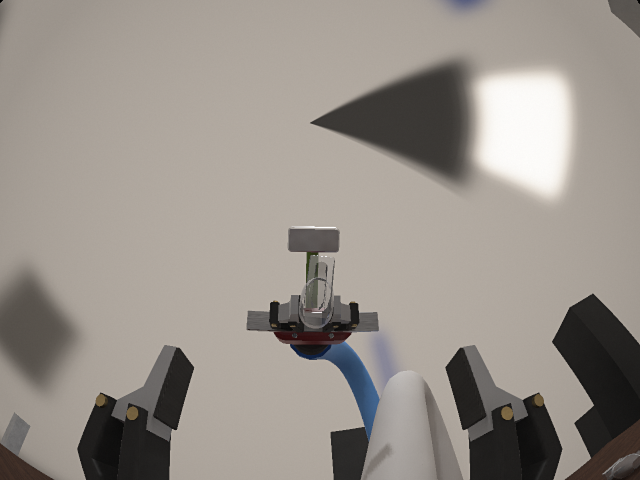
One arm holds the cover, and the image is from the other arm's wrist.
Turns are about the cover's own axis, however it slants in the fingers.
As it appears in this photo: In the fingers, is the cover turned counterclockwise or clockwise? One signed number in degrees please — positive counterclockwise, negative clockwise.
-6
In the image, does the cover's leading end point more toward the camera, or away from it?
Toward
